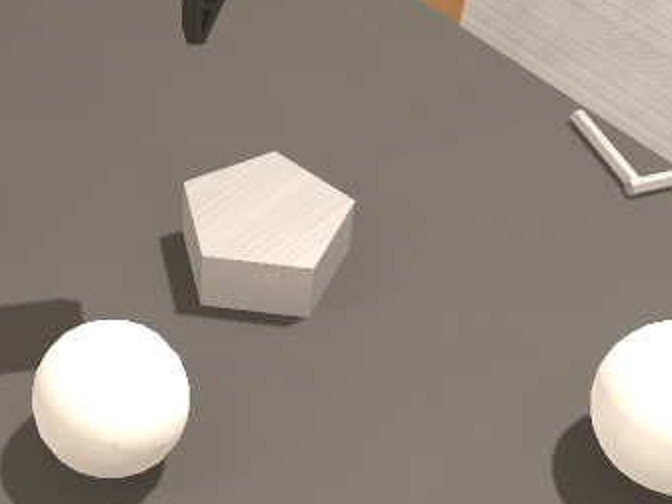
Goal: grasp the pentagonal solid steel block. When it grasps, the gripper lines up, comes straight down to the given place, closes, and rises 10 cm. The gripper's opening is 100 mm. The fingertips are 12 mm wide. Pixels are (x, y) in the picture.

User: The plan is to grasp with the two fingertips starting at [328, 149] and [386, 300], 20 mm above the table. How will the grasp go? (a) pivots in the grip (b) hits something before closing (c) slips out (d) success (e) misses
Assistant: c
